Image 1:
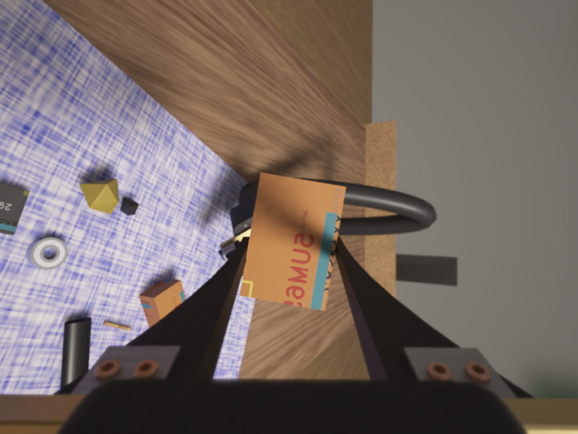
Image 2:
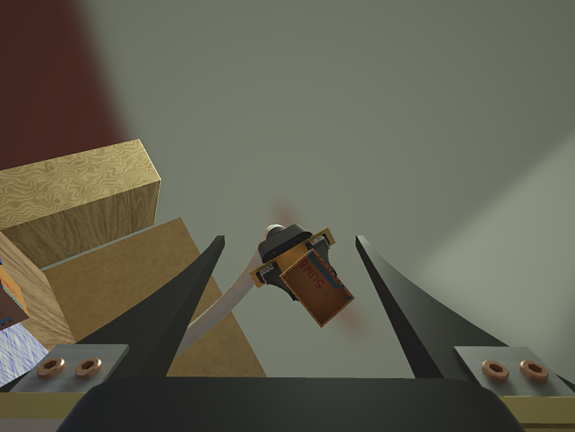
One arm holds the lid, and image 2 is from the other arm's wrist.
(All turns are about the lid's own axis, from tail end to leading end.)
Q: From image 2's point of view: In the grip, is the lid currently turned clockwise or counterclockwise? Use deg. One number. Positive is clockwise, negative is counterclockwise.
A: -9.7
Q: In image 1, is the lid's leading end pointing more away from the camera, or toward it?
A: Away
